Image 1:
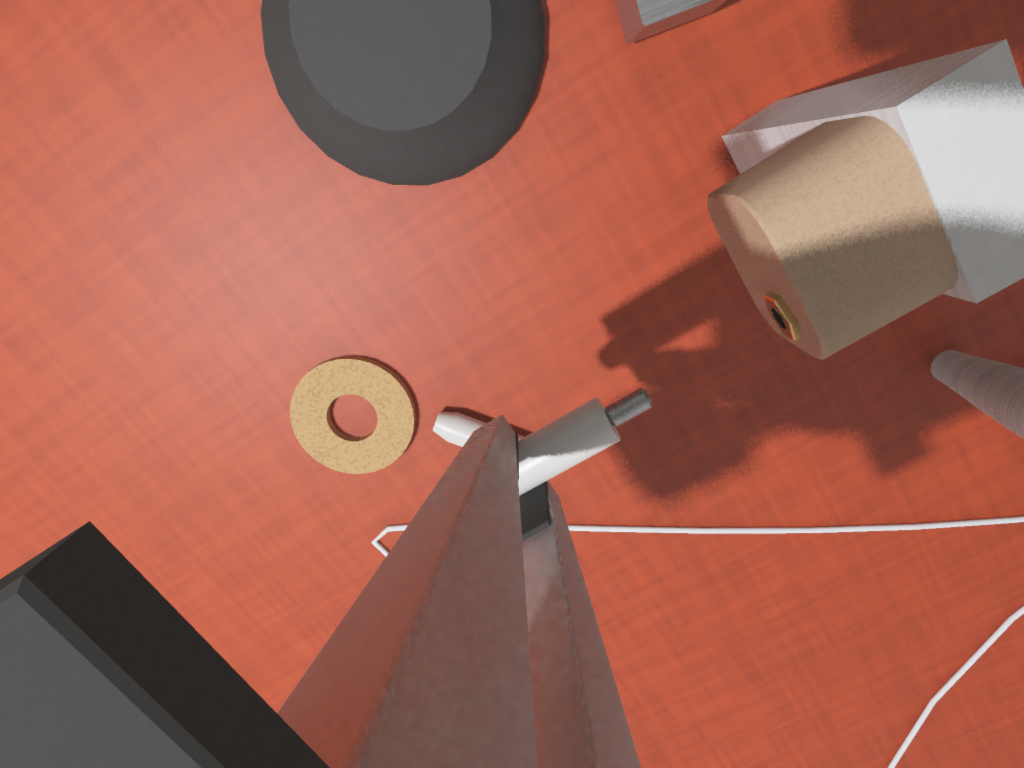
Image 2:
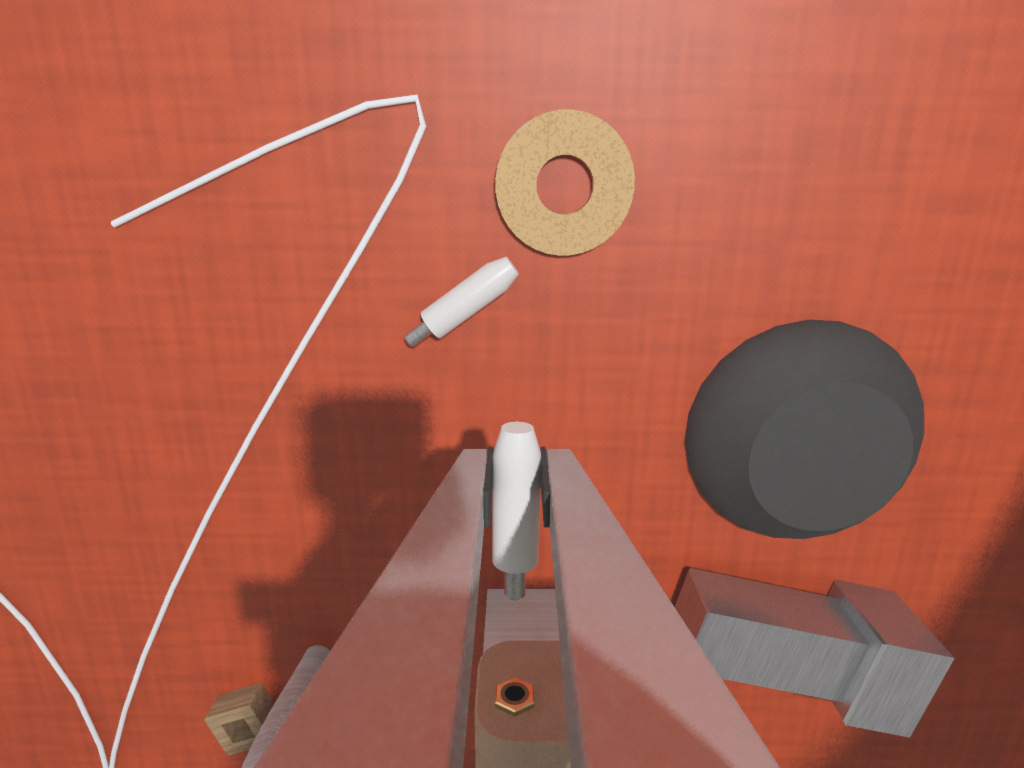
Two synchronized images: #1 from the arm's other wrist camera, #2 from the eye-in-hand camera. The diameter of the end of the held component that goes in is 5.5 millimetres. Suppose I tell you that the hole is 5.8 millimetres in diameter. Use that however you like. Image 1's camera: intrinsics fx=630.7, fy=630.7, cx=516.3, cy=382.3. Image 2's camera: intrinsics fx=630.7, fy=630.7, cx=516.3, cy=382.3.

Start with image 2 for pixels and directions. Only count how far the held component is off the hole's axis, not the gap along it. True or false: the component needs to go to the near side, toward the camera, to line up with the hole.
False

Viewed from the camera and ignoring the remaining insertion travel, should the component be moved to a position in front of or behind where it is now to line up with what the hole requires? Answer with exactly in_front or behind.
behind

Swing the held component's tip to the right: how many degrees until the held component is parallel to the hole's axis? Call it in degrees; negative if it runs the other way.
1

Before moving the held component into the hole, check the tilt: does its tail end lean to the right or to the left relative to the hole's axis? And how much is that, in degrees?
Right, 1°

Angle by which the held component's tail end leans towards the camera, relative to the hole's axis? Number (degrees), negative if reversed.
0
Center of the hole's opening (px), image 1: (778, 318)
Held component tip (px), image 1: (649, 395)
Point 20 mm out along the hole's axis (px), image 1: (700, 363)
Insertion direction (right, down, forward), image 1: [0.84, -0.51, -0.17]
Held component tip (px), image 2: (514, 595)
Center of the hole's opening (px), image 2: (514, 693)
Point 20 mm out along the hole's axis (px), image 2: (515, 635)
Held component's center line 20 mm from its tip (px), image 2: (515, 529)
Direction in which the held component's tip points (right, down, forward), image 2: [-0.01, 0.95, 0.31]
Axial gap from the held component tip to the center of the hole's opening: 34 mm
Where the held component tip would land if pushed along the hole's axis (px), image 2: (514, 697)
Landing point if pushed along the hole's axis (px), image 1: (781, 320)
